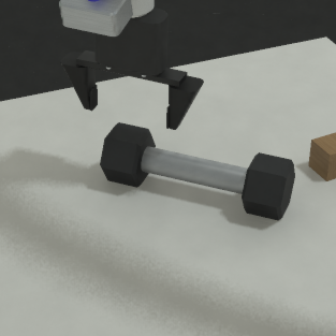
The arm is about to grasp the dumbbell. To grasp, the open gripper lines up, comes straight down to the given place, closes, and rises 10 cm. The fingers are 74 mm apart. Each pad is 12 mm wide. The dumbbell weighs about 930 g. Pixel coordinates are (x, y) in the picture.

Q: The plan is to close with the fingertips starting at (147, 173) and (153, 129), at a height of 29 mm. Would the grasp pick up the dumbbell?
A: No.
